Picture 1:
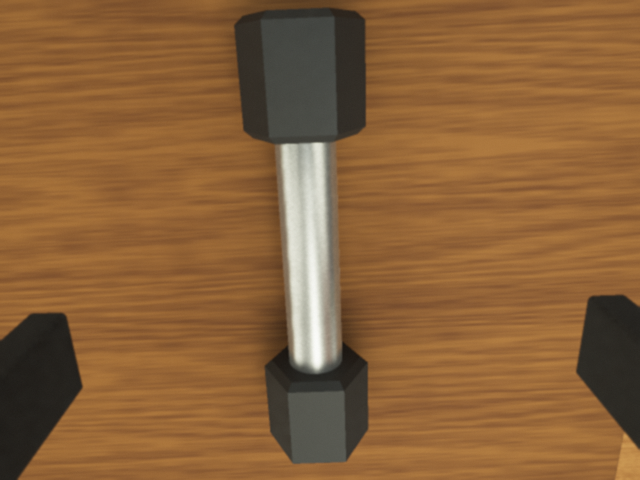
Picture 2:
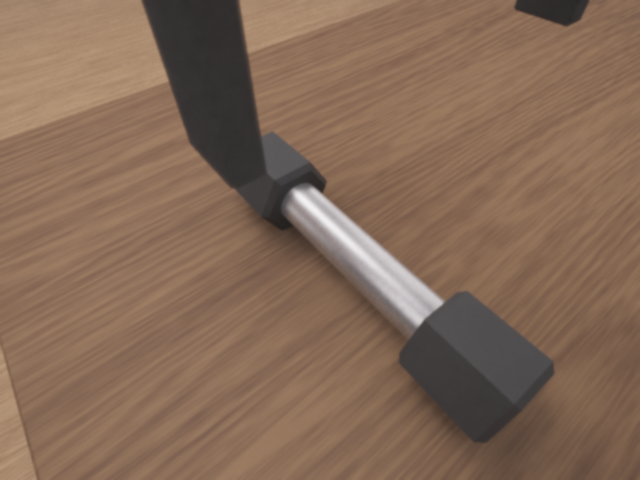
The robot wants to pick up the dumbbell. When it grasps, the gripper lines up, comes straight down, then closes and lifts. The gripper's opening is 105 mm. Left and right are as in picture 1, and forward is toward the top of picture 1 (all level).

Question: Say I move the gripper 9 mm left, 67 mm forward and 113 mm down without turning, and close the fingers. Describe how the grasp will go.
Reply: It swings in the fingers, since they grip too far from its center of mass.

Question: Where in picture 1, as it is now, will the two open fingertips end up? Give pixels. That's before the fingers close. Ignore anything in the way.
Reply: (158, 31) and (439, 21)

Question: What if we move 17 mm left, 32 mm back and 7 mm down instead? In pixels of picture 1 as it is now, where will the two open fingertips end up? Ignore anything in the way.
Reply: (42, 451) and (474, 438)
